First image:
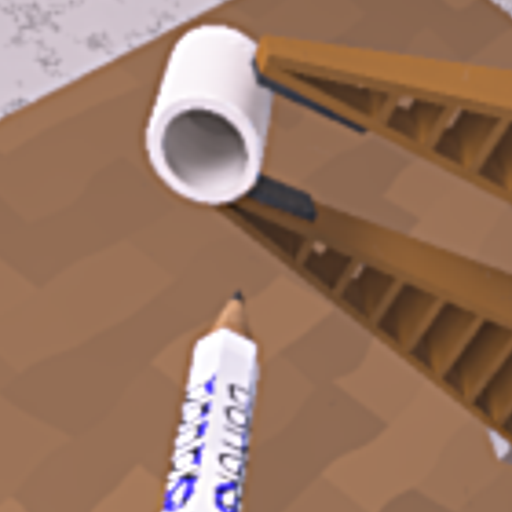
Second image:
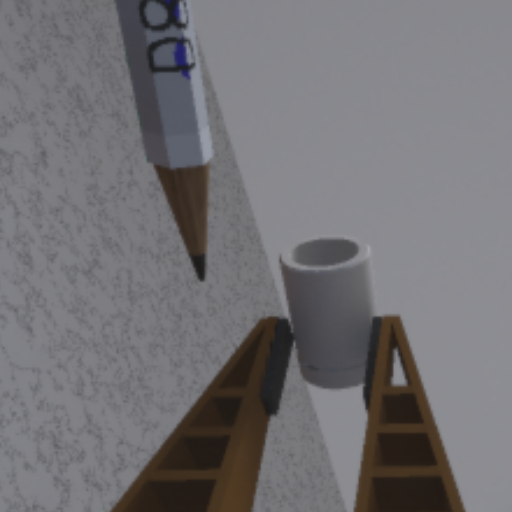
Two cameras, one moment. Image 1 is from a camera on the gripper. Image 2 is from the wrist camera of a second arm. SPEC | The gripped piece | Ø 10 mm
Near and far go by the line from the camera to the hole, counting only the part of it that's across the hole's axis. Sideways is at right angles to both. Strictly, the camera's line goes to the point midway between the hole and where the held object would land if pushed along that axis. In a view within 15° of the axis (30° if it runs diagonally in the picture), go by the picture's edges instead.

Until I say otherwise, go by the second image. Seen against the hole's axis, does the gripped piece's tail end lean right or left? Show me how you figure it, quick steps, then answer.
Leading end at [202, 280]
30 mm back along its center line: [170, 100]
If it were straight, that would be at [156, 100]
The difference has a component of 14.6 px right
At about 7.03 px/mm, that's 14.6 / 7.03 = 2.1 mm
Its tail end leans asin(2.1 / 30) = 4° that way, so its leading end points left
=> Right

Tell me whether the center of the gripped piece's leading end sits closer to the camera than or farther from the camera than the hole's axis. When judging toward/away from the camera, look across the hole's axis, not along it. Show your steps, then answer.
The second image: leading end at [202, 280], hole at [324, 251]
The first image: leading end at [238, 293], hole at [204, 151]
Let g be the gap along the axis, d the offset away from the second image's camera, and s the offset to the right in the second image
s ≈ -22.1 mm
In the second image it looks -2.5 mm out along the axis: 0.92 g + 0.4 d + 0.03 s = -2.5
In the first image it looks 10.6 mm across the axis (right is positive): -0.99 d - 0.13 s = 10.6
Solving: g = 1.4 mm, d = -7.8 mm
=> Closer
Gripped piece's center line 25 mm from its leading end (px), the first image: [225, 371]
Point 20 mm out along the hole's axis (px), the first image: [189, 215]
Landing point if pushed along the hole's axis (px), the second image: [204, 287]
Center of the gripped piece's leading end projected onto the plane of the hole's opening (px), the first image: [239, 288]

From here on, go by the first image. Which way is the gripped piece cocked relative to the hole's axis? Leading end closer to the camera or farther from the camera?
Farther

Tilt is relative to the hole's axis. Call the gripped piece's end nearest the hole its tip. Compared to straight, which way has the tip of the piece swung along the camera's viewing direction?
Away from the camera
